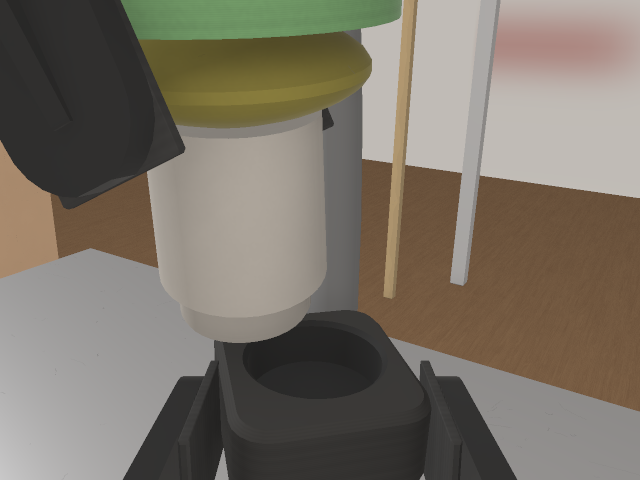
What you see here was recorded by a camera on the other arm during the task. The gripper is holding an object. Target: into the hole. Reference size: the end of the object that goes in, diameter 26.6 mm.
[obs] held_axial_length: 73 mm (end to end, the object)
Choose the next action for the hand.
Swing the object's tail end 3 degrees right and 6 degrees farther from the camera, pivoting on its tip. Shift the object 14.1 mm right and 6.3 mm closer to the camera. Then slide it straight in.
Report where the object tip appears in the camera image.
[246, 306]
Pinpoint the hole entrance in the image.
[315, 355]
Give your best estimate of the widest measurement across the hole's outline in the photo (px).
135
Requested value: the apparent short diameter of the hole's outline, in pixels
73
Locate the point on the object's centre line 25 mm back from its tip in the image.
[238, 193]
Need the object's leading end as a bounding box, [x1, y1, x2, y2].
[184, 275, 307, 342]
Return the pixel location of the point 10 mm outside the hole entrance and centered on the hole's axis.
[316, 311]
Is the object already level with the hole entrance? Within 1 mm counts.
No
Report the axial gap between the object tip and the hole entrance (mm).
7.9
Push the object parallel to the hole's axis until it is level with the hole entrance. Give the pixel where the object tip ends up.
[247, 339]
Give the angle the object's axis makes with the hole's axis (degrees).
6
